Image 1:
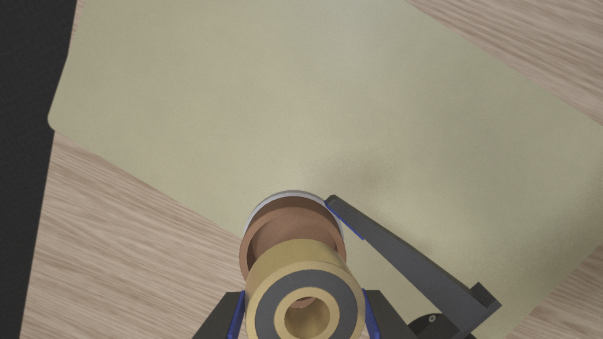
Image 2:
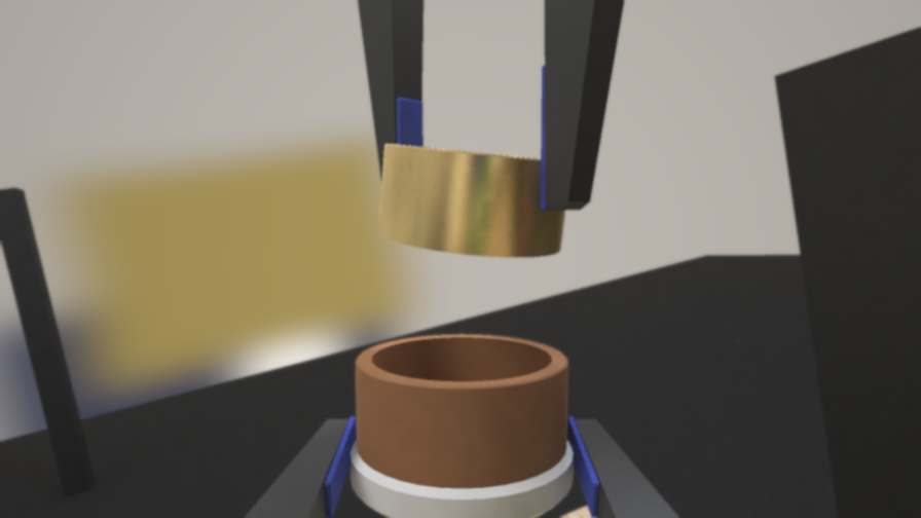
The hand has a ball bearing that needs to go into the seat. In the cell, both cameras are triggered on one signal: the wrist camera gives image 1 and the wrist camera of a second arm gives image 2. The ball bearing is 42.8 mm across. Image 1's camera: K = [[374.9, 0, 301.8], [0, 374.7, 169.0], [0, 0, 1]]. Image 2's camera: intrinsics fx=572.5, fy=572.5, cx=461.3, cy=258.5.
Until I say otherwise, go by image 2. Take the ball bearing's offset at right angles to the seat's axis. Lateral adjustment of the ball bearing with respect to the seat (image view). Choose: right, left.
Left

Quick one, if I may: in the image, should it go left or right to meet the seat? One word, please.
left

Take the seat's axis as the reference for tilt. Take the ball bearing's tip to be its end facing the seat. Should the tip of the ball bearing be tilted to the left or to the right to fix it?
The tip should be tilted to the right.

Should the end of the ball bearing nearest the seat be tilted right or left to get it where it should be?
right

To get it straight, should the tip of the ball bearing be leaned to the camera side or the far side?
Lean it 7° to the camera side.

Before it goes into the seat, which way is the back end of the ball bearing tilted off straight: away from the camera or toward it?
The back end is tilted 7° toward the camera.

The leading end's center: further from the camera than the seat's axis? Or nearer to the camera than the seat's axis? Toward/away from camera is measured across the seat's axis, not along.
nearer

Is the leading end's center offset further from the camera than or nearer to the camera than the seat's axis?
nearer

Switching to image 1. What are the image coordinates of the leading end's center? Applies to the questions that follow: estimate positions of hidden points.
[298, 289]

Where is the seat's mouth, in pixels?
[292, 259]

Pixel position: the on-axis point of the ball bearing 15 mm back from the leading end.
[305, 310]

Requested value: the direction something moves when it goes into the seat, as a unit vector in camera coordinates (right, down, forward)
[-0.01, -0.17, 0.98]

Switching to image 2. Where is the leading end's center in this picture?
[469, 238]

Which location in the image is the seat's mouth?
[461, 356]

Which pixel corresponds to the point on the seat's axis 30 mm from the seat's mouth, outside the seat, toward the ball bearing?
[461, 233]

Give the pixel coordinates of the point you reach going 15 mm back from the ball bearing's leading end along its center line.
[476, 174]

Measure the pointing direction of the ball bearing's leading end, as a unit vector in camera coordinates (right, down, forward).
[-0.10, 0.98, 0.19]

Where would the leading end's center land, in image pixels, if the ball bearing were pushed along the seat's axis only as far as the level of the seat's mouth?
[469, 358]

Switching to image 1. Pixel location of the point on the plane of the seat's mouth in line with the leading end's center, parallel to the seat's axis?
[299, 259]

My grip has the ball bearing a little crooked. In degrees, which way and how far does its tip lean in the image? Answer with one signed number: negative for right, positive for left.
9°

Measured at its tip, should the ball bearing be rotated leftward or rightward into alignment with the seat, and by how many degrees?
Rightward, 9°
